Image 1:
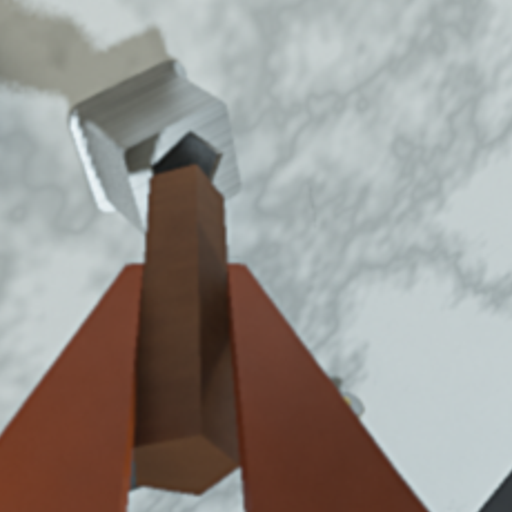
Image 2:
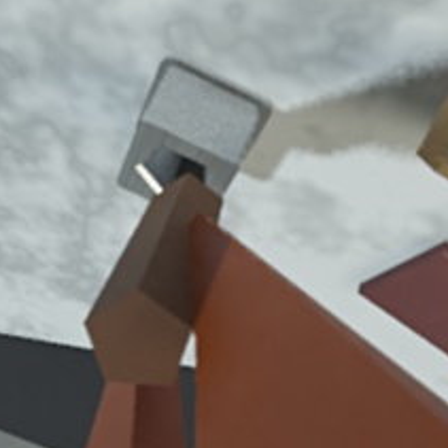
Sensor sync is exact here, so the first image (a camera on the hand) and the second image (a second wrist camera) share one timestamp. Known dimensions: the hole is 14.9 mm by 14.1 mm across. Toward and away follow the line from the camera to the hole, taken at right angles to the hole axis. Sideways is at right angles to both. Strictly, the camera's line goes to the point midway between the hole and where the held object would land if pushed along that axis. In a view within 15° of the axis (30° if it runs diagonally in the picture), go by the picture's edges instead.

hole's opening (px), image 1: (186, 172)
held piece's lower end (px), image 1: (183, 196)
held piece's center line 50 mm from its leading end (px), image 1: (182, 443)
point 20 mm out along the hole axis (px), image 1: (248, 219)
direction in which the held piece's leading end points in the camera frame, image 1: [-0.01, -0.68, 0.73]
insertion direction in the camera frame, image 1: [-0.54, -0.48, 0.69]
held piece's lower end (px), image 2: (188, 209)
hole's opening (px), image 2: (174, 176)
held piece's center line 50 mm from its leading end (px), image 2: (142, 329)
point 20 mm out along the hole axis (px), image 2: (141, 249)
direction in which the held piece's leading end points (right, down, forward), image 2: [0.13, -0.34, 0.93]
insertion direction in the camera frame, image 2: [0.32, -0.74, 0.59]
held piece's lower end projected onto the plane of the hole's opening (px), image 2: (206, 165)
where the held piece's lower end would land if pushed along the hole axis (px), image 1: (148, 169)

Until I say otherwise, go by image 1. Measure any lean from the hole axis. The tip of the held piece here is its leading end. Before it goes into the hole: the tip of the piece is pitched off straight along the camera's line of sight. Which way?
Away from the lens

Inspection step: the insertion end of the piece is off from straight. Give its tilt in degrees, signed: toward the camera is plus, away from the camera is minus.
-17°

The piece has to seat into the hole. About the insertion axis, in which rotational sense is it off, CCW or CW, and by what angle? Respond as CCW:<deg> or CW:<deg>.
CW:11

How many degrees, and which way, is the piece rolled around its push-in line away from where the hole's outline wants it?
11° clockwise.

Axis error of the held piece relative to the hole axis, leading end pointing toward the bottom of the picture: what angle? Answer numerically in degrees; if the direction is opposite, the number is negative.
-29

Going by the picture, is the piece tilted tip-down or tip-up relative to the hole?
tip-up

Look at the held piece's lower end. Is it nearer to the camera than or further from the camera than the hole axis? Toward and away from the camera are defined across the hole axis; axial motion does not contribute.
nearer

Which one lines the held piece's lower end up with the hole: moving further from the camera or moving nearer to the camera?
further

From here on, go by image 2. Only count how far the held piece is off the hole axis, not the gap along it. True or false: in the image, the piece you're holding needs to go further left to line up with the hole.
True

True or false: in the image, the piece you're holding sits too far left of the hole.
False
